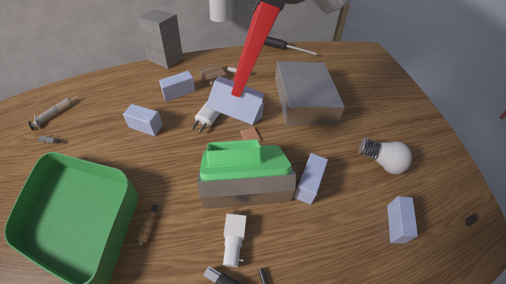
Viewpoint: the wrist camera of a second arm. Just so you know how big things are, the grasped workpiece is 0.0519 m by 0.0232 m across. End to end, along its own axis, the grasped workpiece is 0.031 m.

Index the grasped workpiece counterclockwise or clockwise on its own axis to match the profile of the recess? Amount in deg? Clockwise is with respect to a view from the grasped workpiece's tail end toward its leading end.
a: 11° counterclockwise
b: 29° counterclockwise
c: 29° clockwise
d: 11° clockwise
a
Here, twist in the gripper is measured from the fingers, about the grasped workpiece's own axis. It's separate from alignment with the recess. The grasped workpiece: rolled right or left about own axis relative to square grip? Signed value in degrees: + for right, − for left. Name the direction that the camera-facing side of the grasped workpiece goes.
-9
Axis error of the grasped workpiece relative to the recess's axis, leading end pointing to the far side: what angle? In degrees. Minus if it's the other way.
13
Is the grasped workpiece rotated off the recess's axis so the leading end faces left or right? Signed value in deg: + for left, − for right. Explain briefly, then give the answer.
Leading end at x=230, y=112
10 mm back along its center line: x=233, y=104
If it were straight, that would be at x=230, y=103
The difference has a component of 3.5 px right
At about 0.94 px/mm, that's 3.5 / 0.94 = 3.7 mm
Its tail end leans asin(3.7 / 10) = 22° that way, so its leading end points left
Answer: 22
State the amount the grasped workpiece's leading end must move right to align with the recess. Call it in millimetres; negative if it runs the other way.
0.8
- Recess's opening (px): x=233, y=145
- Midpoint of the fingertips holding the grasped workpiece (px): x=234, y=94
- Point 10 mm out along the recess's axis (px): x=232, y=136
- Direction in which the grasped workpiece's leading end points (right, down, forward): [-0.36, 0.82, 0.45]
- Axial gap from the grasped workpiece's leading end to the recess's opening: 38.9 mm
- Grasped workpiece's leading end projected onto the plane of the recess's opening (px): x=232, y=146
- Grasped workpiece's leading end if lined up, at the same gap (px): x=231, y=111
